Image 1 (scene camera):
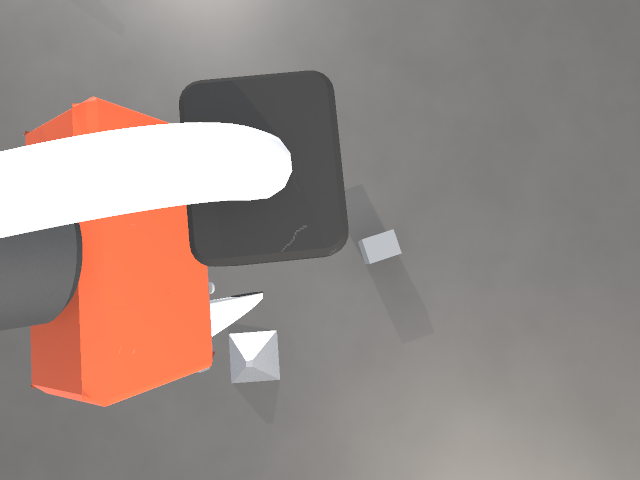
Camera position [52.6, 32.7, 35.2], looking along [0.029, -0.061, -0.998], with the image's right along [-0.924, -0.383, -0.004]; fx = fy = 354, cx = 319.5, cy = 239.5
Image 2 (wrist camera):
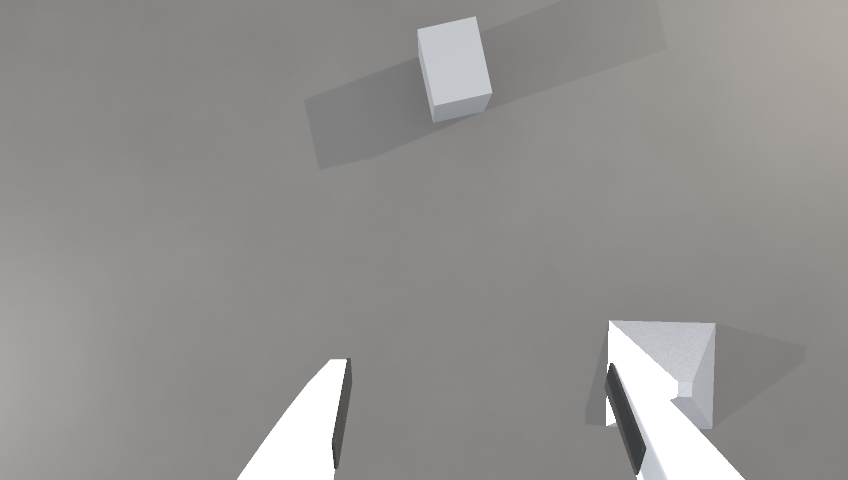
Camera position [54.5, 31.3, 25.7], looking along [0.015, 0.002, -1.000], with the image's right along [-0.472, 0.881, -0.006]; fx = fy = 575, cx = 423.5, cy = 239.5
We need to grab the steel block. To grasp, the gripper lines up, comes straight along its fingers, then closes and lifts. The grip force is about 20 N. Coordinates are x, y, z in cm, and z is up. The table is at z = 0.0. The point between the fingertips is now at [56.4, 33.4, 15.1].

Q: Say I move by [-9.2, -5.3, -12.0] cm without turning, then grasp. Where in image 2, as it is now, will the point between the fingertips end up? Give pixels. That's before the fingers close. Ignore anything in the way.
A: [444, 26]

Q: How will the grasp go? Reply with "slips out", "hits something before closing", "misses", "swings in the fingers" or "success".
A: success
